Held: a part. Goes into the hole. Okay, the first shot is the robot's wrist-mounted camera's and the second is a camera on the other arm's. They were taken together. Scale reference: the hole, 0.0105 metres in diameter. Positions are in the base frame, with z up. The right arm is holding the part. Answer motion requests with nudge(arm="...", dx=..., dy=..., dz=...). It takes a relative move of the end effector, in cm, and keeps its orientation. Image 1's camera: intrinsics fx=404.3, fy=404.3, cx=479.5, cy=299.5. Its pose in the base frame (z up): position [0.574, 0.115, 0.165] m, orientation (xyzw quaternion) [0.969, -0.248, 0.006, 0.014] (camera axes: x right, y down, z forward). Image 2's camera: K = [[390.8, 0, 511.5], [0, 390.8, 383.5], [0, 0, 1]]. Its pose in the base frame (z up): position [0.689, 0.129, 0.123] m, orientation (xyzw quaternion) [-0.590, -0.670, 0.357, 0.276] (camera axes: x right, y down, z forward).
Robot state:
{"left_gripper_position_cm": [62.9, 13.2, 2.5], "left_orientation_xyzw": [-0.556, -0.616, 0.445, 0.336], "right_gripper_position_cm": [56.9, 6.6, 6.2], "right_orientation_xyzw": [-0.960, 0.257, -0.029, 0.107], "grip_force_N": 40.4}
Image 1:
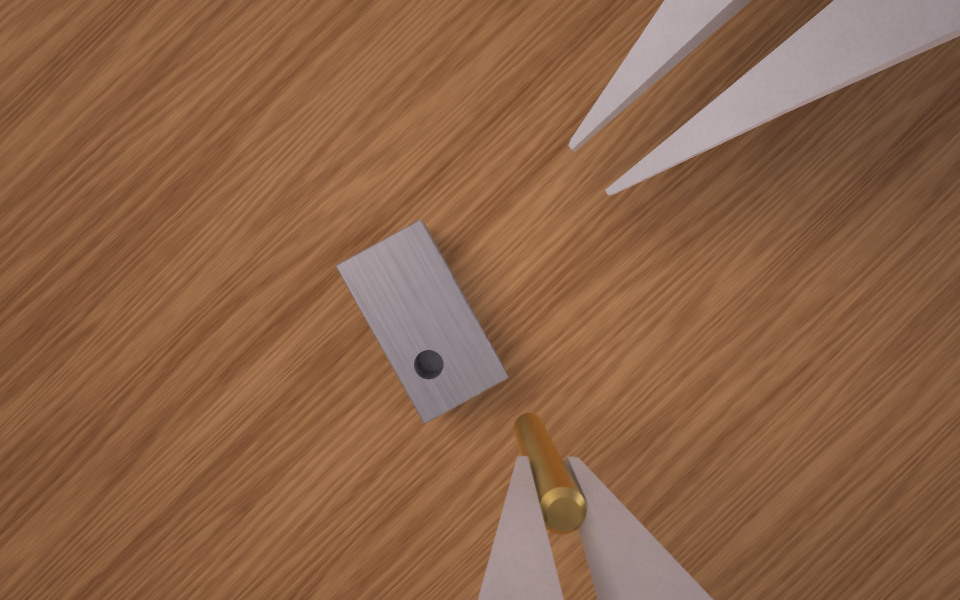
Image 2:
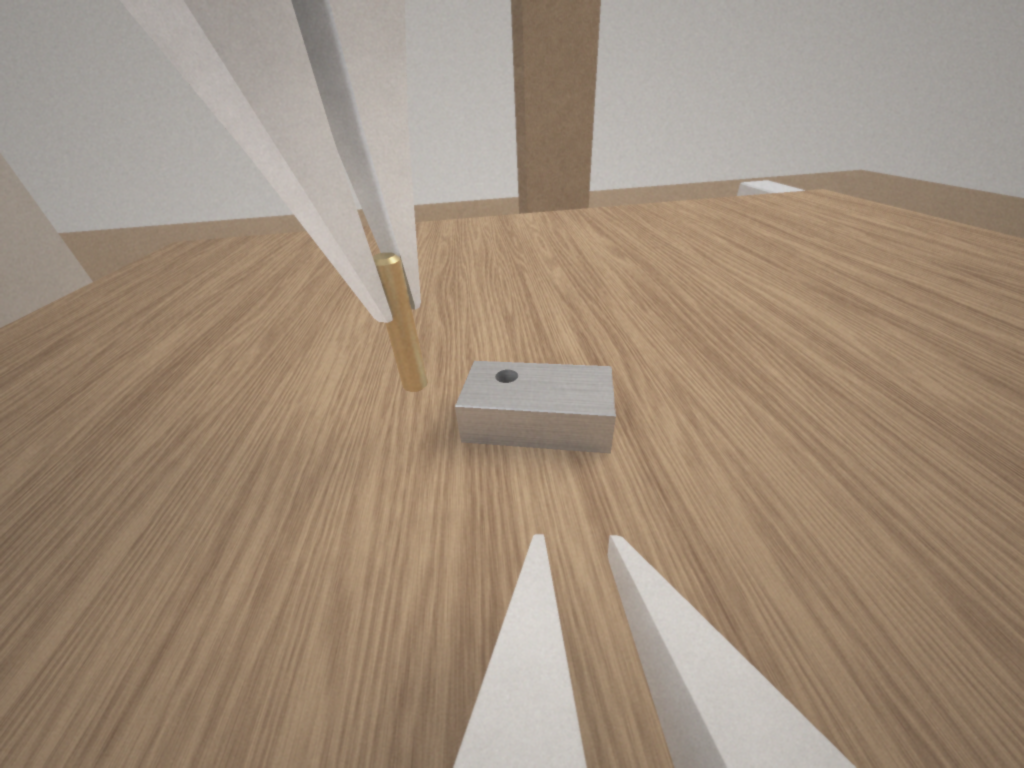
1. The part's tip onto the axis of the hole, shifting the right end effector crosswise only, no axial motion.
nudge(arm="right", dx=-2.1, dy=3.4, dz=0.0)

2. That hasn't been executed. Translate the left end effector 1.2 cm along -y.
nudge(arm="left", dx=0.0, dy=-1.2, dz=0.0)

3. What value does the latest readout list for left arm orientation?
[-0.556, -0.616, 0.445, 0.336]
